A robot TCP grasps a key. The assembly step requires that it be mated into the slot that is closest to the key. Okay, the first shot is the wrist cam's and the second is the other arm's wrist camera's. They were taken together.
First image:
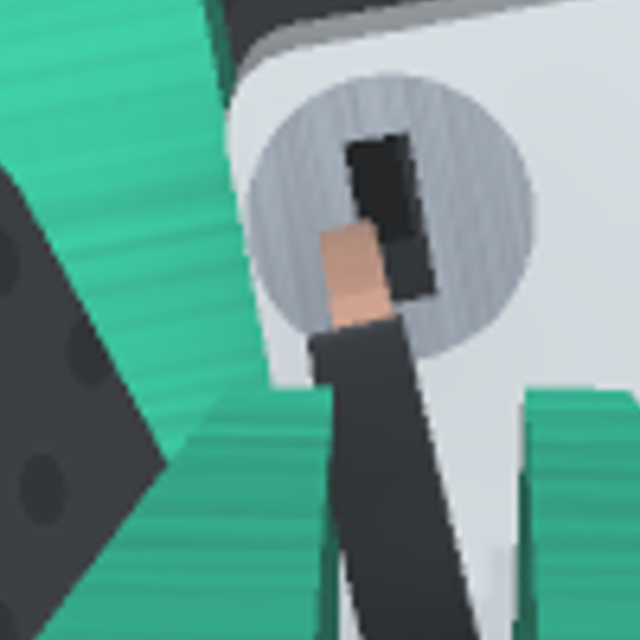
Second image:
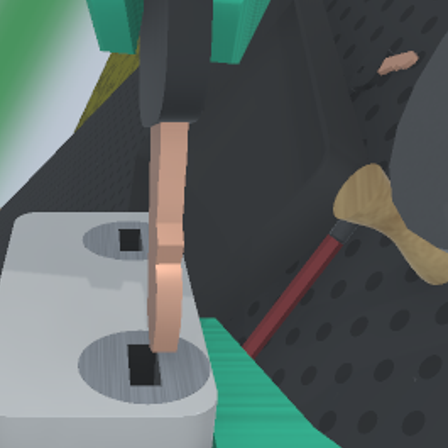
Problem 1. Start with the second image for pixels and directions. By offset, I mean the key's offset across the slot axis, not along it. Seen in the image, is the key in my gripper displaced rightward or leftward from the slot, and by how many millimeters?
Rightward, 1.8 mm
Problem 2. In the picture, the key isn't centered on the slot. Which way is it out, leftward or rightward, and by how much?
Rightward, 1.8 mm
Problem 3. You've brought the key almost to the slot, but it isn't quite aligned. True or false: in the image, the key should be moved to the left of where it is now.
True
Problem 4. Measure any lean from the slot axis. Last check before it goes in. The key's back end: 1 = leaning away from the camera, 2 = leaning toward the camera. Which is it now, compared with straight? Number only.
1
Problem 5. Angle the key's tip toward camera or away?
away
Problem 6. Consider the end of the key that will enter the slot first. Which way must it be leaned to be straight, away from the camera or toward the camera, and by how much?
Away from the camera, 18°
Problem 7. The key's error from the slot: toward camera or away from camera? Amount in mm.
Away from camera, 1.3 mm.
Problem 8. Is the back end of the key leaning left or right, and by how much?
Left, 2°
